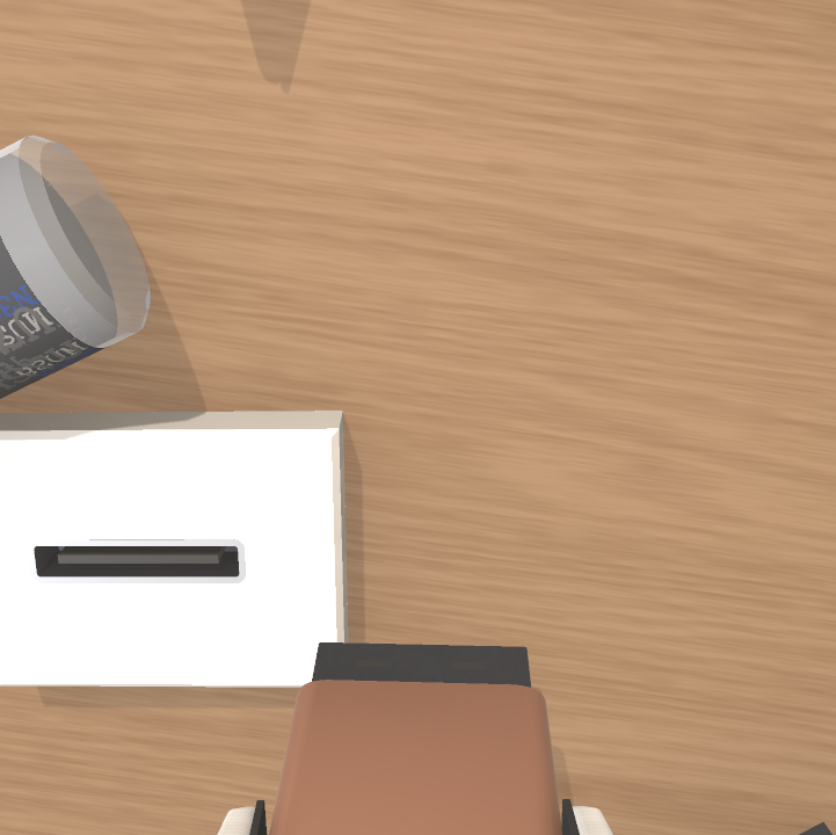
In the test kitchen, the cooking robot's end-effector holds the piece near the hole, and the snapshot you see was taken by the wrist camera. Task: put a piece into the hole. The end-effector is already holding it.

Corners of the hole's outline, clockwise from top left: (33, 546), (237, 545), (239, 577), (37, 576)
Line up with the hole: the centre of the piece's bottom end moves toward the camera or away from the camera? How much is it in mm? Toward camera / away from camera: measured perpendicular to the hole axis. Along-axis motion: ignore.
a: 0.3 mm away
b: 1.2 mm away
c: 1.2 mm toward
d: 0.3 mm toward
c
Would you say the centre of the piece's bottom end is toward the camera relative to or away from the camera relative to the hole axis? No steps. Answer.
Away
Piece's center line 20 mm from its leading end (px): (418, 751)
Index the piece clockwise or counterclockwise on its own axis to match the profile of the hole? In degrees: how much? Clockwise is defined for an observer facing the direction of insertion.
1.0 degrees clockwise
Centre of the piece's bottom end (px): (421, 655)
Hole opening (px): (136, 561)
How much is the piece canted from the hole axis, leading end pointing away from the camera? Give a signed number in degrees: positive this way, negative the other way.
-12.4
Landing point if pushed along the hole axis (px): (421, 641)
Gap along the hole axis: 4.6 mm
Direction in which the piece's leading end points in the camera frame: [0.09, -0.46, 0.88]
